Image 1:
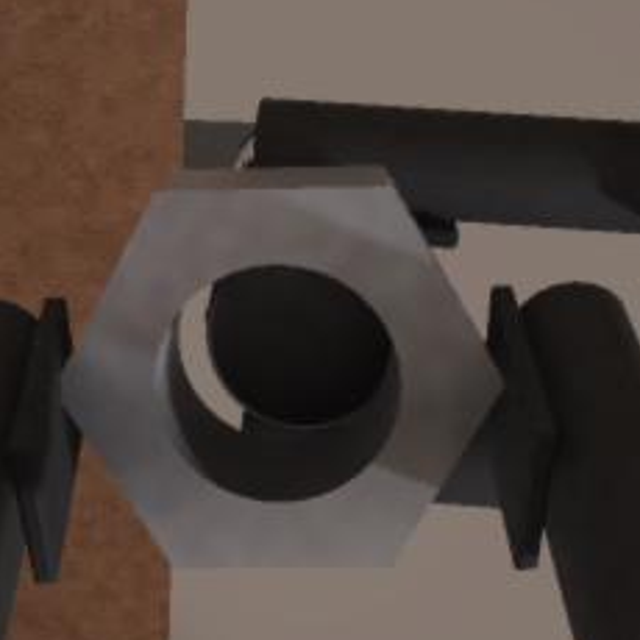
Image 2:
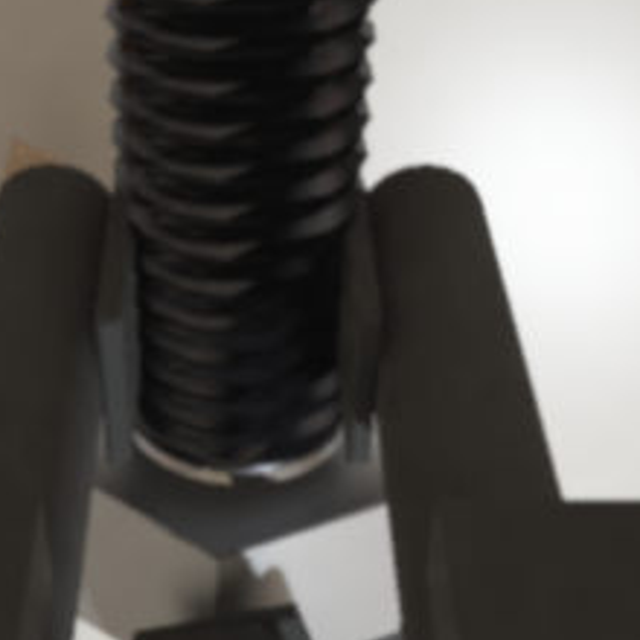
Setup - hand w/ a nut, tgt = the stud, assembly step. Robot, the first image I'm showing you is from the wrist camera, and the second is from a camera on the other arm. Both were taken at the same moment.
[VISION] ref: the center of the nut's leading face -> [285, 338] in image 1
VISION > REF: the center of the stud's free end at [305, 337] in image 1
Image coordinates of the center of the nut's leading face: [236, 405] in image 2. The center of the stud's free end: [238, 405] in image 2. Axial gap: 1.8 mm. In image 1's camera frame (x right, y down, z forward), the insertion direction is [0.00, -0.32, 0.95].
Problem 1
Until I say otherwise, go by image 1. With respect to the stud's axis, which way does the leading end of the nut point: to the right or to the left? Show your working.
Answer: Leading end at [285, 338]
20 mm back along its center line: [278, 385]
If it were straight, that would be at [286, 393]
The difference has a component of 8.0 px to the left
At about 10.16 px/mm, that's 8.0 / 10.16 = 0.8 mm
Its back end leans asin(0.8 / 20) = 2° that way, so its leading end points to the right
Final answer: right
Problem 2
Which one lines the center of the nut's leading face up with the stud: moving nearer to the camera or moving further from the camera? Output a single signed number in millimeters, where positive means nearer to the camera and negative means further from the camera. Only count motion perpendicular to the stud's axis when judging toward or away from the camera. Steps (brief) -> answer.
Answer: Image 1: leading end at [285, 338], stud at [305, 337]
Image 2: leading end at [236, 405], stud at [238, 405]
Let g be the gap along the axis, d the offset away from image 1's camera, and s the offset to the right in image 1
s ≈ -2.4 mm
In image 1 it looks 0.0 mm out along the axis: 0.27 g + 0.96 d + 0.03 s = 0.0
In image 2 it looks -0.1 mm out along the axis: 0.79 g + 0.06 d + 0.61 s = -0.1
Solving: g = 1.8 mm, d = -0.4 mm
Final answer: -0.4
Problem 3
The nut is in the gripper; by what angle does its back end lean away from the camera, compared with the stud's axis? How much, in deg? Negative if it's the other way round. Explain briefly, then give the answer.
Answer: If it were straight, the nut would be seen about 15° from end-on
It's seen about 13° from end-on
Its back end leans 15 - 13 = 2° nearer to the camera, so its leading end points further from the camera
Final answer: -2
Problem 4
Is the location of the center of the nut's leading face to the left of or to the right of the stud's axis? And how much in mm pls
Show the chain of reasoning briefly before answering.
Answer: Leading end at [285, 338], stud at [305, 337]
Gap along the axis ≈ 1.8 mm
Pushed straight on, it lands at [285, 334]
Its miss has a component of 20.5 px to the left
Scale that way ≈ 8.7 px/mm
Offset = 20.5 / 8.7 = 2.4 mm
Final answer: left, 2.4 mm
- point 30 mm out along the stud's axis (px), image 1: [312, 423]
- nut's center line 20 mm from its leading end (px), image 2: [229, 538]
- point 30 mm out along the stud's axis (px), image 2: [236, 610]
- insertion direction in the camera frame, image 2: [0.01, -0.84, -0.54]
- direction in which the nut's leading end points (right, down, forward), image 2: [0.04, -0.82, -0.57]
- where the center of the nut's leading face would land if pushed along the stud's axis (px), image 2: [237, 392]
